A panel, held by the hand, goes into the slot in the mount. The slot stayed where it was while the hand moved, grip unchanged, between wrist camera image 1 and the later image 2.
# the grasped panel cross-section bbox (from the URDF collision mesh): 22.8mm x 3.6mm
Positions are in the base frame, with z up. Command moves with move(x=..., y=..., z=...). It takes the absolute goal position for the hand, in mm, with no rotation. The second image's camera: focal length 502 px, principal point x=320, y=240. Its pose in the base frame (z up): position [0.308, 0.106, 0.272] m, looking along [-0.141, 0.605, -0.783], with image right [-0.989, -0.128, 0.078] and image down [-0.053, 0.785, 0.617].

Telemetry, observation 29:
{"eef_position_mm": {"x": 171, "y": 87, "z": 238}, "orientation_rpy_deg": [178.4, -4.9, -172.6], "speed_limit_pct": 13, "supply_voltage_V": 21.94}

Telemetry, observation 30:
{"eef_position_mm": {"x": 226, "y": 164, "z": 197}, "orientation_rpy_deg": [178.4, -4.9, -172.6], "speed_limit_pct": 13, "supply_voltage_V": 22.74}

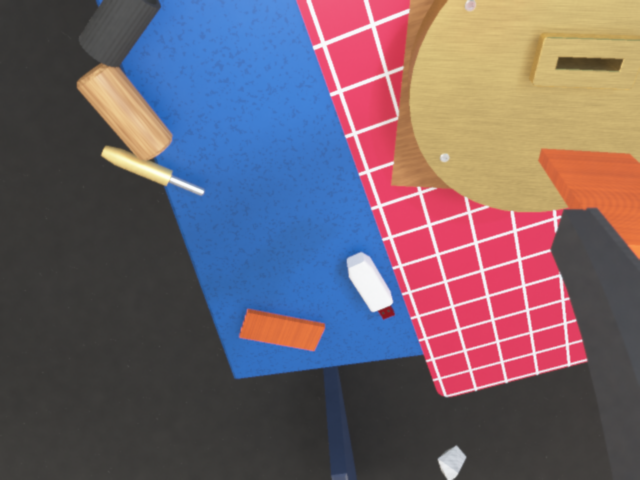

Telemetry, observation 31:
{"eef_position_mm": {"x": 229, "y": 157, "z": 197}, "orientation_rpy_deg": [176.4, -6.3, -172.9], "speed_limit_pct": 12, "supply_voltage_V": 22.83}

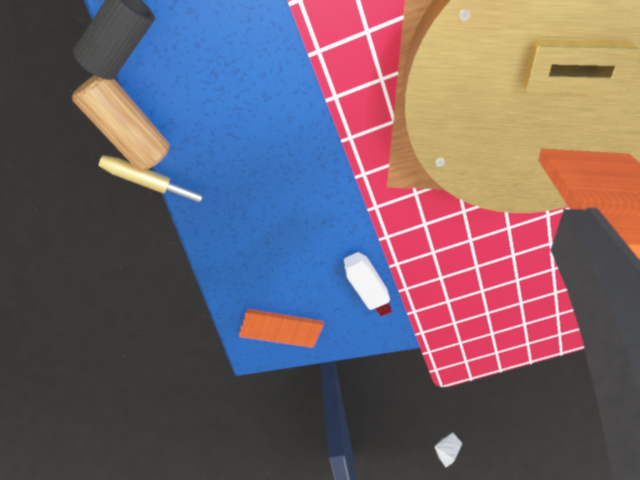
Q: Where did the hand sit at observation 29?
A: {"x": 171, "y": 87, "z": 238}
